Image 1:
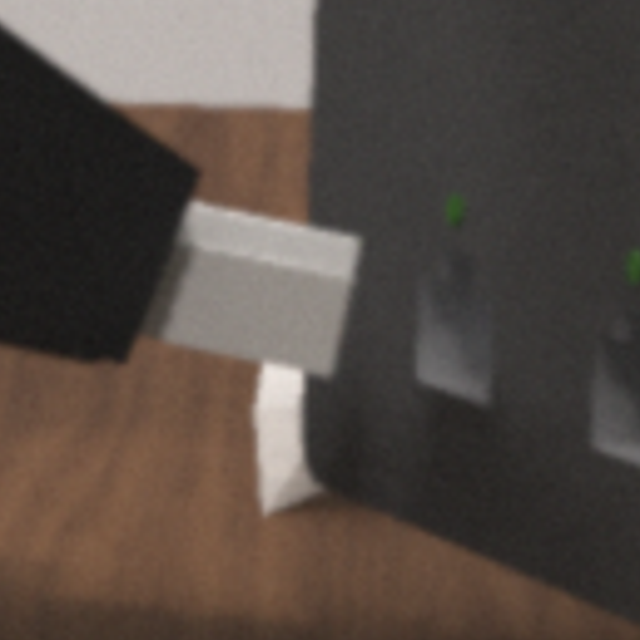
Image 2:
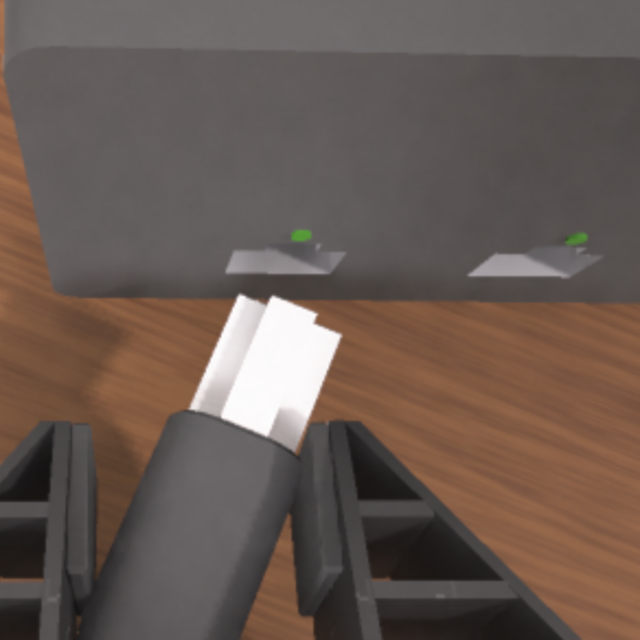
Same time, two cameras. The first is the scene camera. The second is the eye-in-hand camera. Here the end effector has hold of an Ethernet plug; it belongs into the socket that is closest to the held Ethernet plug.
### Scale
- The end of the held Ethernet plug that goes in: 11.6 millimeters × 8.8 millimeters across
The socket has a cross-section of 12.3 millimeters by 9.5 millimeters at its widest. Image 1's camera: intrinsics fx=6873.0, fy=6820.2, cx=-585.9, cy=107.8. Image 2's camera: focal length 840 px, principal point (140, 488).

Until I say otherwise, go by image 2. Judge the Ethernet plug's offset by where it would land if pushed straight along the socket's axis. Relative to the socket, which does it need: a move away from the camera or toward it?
away
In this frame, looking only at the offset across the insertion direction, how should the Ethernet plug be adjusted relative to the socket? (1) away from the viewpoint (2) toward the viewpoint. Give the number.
1
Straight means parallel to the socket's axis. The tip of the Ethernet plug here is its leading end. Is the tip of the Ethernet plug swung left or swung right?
It's swung right.
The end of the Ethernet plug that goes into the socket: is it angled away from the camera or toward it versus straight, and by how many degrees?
Away from the camera, 16°
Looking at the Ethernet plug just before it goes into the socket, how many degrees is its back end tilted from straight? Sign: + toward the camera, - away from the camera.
+16°
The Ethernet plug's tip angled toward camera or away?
away
